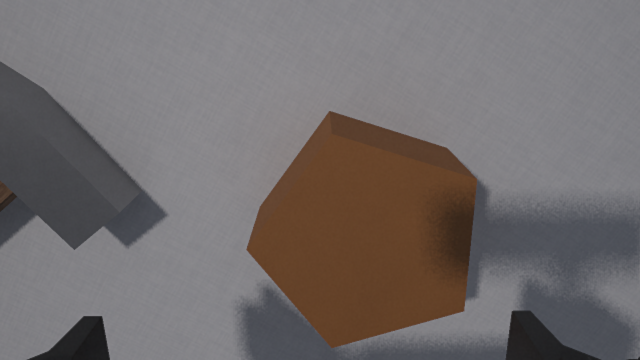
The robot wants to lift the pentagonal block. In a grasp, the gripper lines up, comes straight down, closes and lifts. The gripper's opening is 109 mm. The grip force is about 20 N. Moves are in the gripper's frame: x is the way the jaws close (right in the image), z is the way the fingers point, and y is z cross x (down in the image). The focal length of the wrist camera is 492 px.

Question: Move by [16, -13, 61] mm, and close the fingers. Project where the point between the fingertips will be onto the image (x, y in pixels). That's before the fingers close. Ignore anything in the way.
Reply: [351, 219]

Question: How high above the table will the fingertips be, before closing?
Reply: 24 mm

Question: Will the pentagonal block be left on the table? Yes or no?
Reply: No
